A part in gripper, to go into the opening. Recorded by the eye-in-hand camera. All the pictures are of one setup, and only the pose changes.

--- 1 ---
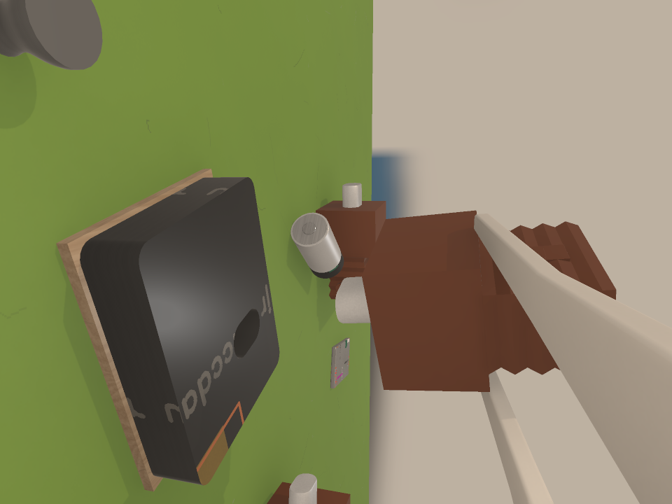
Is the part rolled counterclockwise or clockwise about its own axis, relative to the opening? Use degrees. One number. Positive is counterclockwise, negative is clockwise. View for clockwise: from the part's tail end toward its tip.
0

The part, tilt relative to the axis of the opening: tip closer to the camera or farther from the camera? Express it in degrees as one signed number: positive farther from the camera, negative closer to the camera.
4

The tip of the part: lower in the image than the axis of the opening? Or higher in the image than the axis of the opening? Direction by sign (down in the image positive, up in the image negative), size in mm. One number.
-16.3

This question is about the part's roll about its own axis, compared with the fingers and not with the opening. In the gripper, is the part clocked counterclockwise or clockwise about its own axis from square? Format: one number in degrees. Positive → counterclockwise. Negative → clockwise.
0
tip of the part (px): [343, 299]
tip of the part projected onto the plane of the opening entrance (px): [251, 293]
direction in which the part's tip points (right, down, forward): [-0.95, 0.07, 0.30]

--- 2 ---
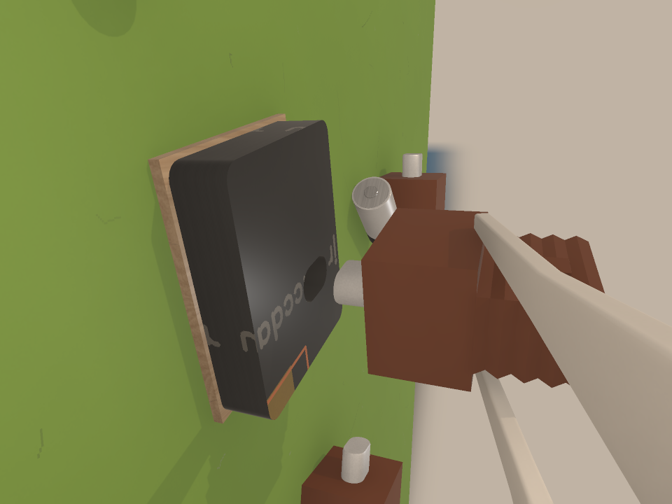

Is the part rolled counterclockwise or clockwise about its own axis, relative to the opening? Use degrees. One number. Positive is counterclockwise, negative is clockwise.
0

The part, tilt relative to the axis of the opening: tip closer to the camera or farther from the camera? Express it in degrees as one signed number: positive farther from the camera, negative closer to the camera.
0

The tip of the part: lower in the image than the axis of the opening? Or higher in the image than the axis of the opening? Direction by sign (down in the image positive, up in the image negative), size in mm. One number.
0.0

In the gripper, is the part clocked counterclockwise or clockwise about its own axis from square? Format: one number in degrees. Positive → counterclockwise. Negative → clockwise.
0
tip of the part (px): [342, 281]
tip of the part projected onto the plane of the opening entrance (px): [315, 278]
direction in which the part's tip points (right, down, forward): [-0.94, -0.08, 0.34]
